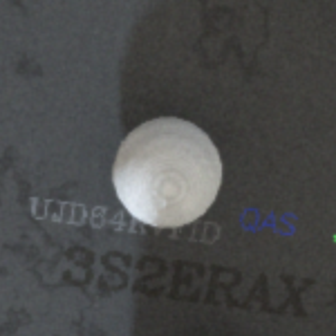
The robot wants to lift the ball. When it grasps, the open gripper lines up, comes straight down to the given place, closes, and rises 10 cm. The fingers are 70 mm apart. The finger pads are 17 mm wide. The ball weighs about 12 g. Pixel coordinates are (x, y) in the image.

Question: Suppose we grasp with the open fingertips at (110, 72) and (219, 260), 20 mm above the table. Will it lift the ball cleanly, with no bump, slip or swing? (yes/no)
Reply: yes
